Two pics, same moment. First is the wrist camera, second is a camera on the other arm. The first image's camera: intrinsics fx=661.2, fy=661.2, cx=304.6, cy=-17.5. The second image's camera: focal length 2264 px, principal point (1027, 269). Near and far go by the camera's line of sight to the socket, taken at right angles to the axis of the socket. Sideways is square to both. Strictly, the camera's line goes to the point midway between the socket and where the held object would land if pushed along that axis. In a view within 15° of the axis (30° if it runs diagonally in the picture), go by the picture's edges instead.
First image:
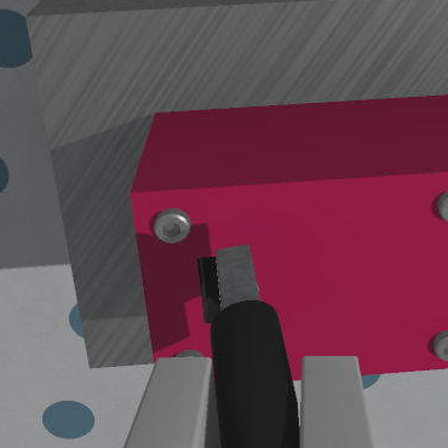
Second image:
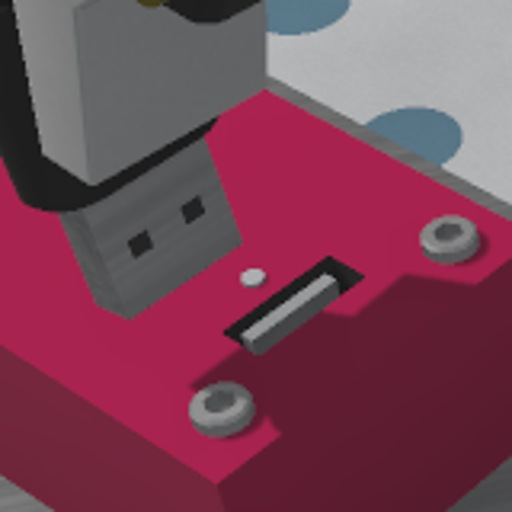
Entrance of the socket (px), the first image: (216, 290)
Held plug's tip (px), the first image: (235, 281)
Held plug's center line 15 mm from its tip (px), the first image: (250, 377)
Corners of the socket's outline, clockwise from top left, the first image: (197, 257), (229, 255), (235, 321), (204, 323)
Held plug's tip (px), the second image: (171, 274)
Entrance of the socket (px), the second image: (294, 304)
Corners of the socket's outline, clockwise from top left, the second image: (220, 332), (328, 254), (367, 276), (259, 356)
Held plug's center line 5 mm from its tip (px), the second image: (152, 226)
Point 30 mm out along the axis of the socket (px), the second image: (223, 25)
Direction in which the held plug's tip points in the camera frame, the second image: [0.09, 0.79, 0.60]
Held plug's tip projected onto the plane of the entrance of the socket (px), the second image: (191, 340)
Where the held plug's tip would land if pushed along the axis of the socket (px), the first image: (237, 243)
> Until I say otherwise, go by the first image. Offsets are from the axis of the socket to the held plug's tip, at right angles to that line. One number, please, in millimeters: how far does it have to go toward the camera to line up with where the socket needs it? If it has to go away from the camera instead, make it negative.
-8.6 mm
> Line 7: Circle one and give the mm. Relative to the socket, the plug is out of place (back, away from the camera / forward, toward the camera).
Forward, toward the camera, 8.6 mm
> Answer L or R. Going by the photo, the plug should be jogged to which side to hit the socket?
L
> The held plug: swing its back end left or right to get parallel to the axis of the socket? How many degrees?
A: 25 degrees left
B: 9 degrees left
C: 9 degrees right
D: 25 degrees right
B
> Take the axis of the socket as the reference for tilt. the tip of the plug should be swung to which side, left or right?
right
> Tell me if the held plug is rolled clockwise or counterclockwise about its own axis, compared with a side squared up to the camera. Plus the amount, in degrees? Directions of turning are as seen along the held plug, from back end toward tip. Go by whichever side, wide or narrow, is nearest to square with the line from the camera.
3 degrees clockwise
